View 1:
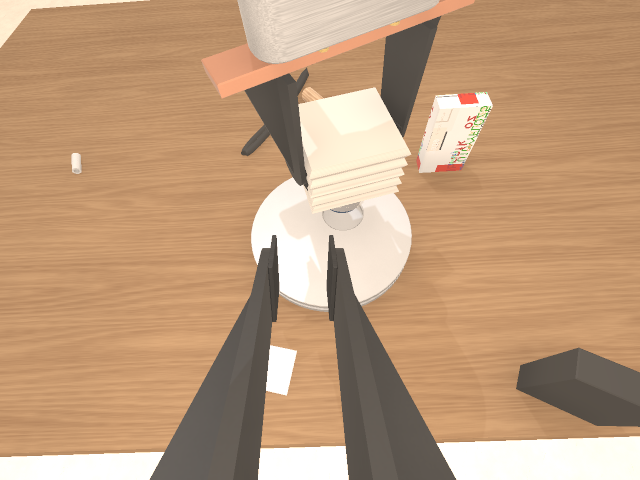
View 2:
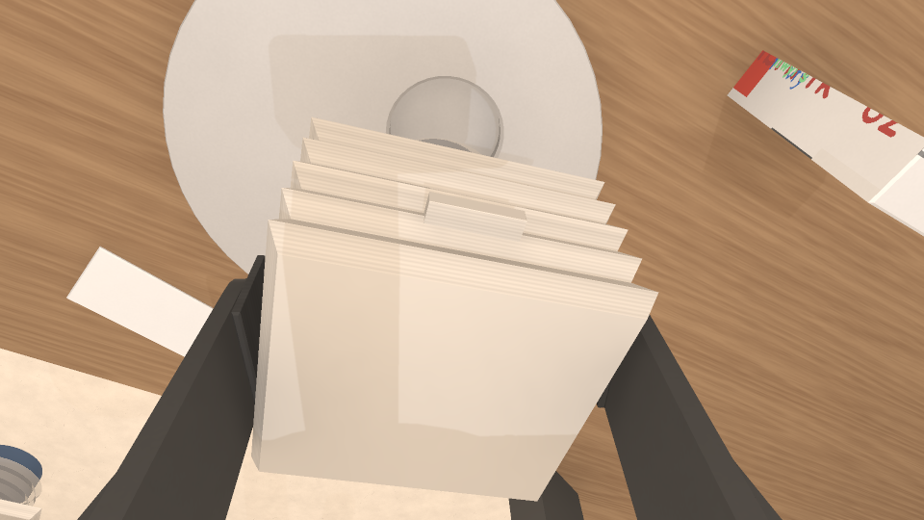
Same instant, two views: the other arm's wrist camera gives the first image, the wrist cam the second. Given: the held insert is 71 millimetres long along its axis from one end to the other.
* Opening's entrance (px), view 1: [342, 212]
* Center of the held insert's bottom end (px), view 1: [341, 197]
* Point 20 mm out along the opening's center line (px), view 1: [343, 198]
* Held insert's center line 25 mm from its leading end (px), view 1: [342, 176]
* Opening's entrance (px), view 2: [445, 135]
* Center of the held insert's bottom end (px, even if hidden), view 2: [433, 188]
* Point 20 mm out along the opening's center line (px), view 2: [446, 163]
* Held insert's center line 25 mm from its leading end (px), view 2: [433, 242]
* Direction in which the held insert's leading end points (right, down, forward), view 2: [-0.04, -0.60, 0.80]
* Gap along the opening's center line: 27.5 mm
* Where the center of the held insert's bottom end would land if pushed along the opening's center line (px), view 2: [433, 146]
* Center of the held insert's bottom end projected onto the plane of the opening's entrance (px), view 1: [341, 217]

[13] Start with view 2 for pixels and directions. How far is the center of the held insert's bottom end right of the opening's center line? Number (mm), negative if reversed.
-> -3.7

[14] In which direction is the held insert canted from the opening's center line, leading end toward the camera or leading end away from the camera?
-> Toward

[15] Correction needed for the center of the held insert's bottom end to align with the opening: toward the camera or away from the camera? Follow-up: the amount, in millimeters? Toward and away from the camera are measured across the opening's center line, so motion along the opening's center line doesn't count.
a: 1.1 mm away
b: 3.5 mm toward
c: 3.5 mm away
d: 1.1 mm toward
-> b

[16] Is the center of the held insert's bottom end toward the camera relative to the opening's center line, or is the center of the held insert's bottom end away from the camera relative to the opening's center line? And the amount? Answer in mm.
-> 3.5 mm away

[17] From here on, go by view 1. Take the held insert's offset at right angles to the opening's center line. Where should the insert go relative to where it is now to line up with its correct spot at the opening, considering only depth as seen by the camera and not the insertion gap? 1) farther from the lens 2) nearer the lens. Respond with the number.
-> 1

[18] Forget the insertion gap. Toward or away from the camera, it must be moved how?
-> Away from the camera

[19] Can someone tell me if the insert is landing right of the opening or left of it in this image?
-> It's landing left of it.

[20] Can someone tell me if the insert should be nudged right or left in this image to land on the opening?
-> It should be nudged right.
